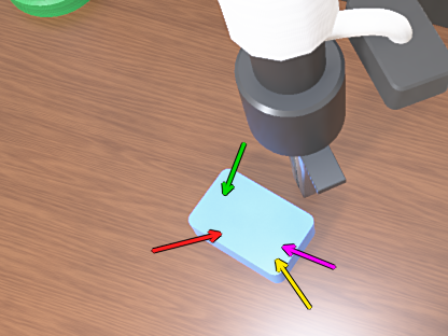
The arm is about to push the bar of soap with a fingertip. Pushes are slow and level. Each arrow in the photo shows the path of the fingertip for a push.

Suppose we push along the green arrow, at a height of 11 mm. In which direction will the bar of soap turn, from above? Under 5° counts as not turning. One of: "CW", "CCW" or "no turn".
CCW
